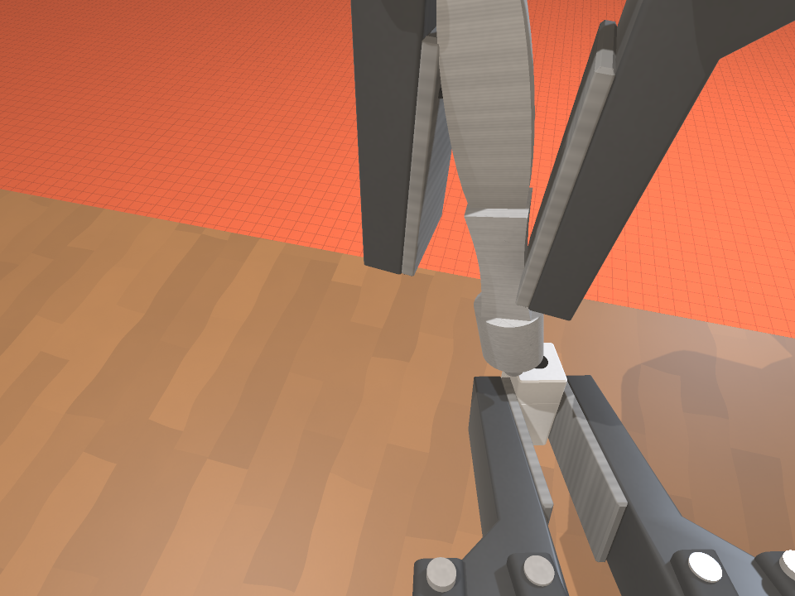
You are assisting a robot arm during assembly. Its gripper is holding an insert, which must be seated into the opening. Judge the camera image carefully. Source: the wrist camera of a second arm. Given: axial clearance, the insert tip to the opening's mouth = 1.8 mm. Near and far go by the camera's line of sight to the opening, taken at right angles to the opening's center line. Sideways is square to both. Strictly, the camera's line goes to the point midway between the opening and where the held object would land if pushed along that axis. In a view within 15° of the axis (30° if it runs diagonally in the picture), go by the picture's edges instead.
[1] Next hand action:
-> Swing the insert's rear end 8° right and 18° to the far side, pivoting on its tip. Turn it 19° counterclockwise, as seen from its rear end. Move the insert 5 mm right and 6 mm to the far side. Then push it straight in.

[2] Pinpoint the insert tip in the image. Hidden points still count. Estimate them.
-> [513, 367]

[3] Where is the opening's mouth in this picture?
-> [536, 360]

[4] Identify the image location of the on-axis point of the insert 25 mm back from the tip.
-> [507, 304]

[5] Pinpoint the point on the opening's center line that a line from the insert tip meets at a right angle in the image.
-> [538, 355]

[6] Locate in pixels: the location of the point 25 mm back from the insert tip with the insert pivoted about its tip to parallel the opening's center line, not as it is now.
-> [533, 280]

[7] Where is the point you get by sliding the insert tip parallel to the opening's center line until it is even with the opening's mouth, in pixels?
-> [512, 372]

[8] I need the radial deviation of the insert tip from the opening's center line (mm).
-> 8
